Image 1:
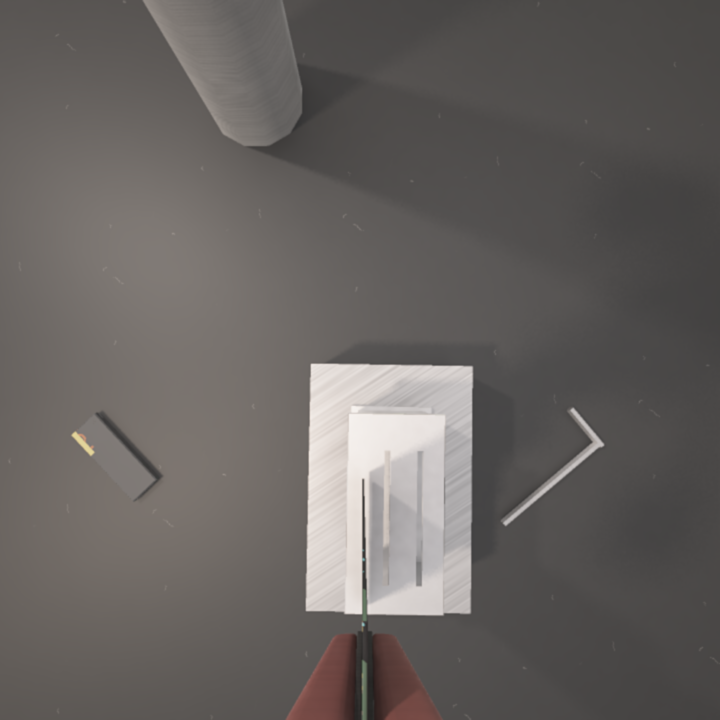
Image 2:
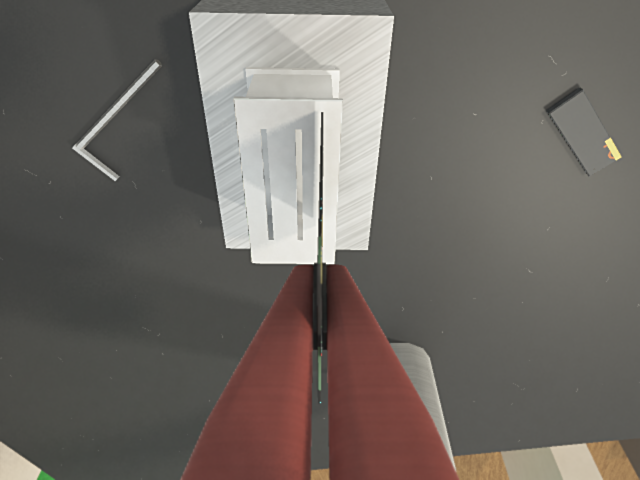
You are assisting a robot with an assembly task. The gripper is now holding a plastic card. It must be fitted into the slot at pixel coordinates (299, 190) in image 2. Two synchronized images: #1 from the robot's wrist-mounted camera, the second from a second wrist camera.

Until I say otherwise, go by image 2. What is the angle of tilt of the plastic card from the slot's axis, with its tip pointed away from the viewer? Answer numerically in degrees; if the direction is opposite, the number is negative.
1
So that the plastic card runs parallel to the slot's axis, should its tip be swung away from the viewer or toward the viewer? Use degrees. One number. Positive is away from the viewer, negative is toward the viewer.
-1
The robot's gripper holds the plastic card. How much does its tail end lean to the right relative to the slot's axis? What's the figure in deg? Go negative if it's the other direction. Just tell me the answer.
-1
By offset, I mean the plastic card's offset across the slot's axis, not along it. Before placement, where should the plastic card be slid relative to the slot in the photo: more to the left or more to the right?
It should be slid more to the left.
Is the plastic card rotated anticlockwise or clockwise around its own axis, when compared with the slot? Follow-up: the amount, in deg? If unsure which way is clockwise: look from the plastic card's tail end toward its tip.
anticlockwise, 1 degree
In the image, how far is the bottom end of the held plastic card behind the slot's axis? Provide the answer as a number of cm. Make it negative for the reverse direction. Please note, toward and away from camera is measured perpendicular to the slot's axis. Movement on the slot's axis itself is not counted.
-0.99
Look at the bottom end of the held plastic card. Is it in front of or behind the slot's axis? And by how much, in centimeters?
in front, 0.99 cm
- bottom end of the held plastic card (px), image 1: [363, 545]
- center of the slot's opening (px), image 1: [386, 517]
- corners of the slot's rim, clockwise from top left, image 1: [384, 450], [390, 450], [388, 586], [382, 586]
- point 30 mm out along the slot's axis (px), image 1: [391, 551]
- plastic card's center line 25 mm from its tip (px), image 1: [363, 580]
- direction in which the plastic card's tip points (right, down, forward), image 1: [-0.01, 0.01, 1.00]
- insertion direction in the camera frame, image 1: [0.00, 0.03, 1.00]
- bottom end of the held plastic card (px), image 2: [322, 175]
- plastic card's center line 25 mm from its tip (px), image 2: [321, 209]
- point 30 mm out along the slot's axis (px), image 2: [296, 233]
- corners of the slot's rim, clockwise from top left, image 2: [295, 129], [301, 129], [302, 240], [297, 240]
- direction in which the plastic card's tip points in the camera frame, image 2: [0.01, -0.61, 0.79]
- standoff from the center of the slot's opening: 0.38 cm
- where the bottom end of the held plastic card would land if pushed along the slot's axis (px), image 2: [322, 170]
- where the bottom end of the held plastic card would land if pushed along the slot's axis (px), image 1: [363, 541]
